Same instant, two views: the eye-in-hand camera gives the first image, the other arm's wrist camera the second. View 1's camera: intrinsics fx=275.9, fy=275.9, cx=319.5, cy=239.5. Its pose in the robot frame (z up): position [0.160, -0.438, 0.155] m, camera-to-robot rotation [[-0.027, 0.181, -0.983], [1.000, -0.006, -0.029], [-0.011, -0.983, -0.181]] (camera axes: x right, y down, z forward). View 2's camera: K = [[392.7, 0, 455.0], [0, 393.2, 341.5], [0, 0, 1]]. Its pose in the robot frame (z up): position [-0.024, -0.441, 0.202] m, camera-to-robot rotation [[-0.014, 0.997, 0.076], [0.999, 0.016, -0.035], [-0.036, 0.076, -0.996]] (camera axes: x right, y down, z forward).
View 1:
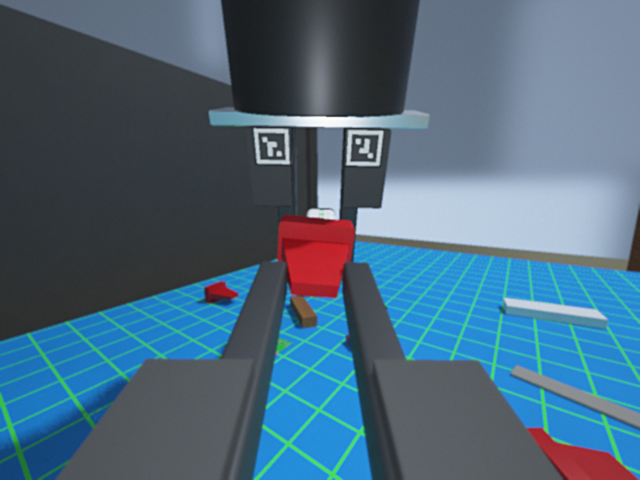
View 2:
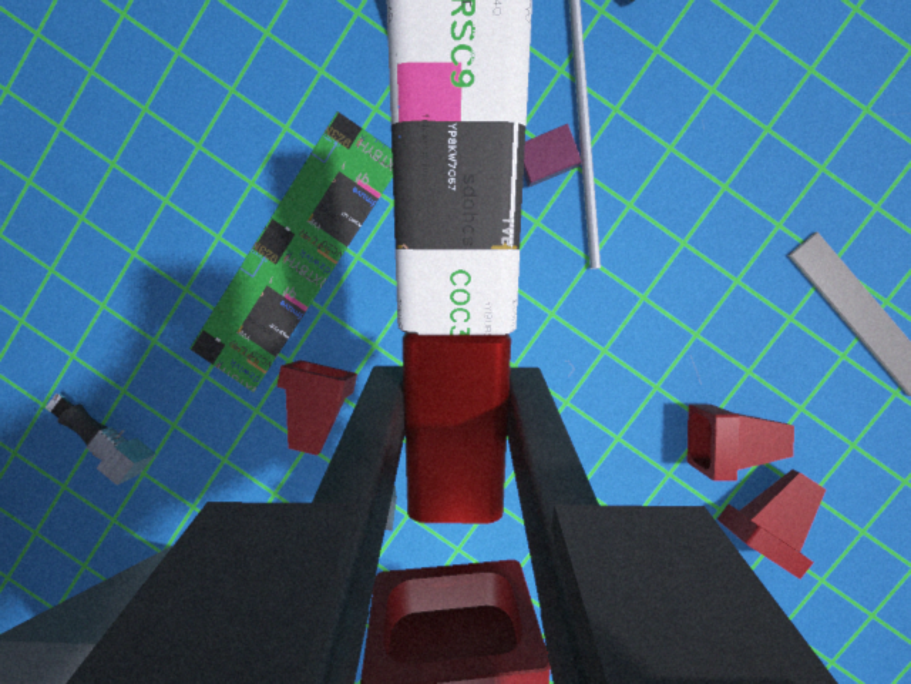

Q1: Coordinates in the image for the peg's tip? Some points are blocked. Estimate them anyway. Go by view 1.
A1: [315, 286]

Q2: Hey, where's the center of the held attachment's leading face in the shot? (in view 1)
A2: [315, 241]

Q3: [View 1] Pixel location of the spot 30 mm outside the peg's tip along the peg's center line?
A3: [312, 325]

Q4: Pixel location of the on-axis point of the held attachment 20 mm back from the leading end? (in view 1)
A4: [314, 259]

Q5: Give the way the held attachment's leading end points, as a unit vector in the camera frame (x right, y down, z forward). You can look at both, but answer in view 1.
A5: [-0.01, -0.37, 0.93]

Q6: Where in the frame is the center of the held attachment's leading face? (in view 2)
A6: [452, 613]

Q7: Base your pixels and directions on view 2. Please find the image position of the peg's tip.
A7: [455, 508]

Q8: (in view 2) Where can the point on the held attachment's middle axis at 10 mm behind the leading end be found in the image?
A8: [453, 652]

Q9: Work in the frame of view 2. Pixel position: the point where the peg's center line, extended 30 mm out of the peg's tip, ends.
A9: [454, 601]

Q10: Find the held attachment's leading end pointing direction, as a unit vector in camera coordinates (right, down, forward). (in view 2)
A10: [-0.03, -0.96, -0.26]

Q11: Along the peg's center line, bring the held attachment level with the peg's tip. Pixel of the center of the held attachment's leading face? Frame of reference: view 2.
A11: [452, 601]

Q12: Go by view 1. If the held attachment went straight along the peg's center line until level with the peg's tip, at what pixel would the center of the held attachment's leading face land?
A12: [315, 239]

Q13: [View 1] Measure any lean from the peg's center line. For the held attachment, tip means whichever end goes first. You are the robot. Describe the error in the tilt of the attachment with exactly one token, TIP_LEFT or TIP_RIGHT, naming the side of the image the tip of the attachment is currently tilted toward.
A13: TIP_LEFT

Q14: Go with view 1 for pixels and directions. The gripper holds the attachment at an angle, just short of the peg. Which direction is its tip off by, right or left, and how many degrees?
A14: Left, 2.1 degrees

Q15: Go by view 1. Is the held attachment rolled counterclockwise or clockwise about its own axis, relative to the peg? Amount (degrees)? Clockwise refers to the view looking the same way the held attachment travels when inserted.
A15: Clockwise, 5.0°

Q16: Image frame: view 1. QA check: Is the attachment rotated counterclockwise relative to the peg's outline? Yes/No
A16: No

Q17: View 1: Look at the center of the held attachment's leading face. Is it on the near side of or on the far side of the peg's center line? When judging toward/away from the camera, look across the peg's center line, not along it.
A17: Near side

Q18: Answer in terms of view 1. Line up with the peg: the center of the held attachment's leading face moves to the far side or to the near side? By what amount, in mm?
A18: Far side, 26 mm

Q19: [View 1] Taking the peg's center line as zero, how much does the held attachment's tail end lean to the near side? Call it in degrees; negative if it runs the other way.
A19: 0.3

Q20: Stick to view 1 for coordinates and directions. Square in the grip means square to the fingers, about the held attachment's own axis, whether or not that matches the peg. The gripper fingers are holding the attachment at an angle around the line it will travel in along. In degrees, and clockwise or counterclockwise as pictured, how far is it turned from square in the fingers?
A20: 5.0 degrees, clockwise

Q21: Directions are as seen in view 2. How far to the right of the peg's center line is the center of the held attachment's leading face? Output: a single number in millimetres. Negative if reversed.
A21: -1
